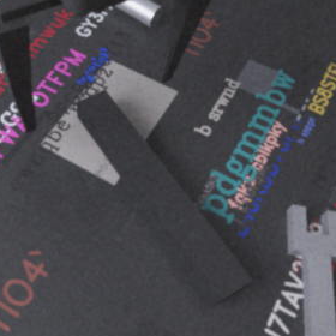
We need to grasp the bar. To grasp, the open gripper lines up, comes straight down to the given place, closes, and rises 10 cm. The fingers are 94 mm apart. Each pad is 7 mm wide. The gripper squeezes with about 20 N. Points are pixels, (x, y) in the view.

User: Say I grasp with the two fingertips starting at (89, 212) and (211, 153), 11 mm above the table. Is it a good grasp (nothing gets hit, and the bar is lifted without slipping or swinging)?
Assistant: Yes
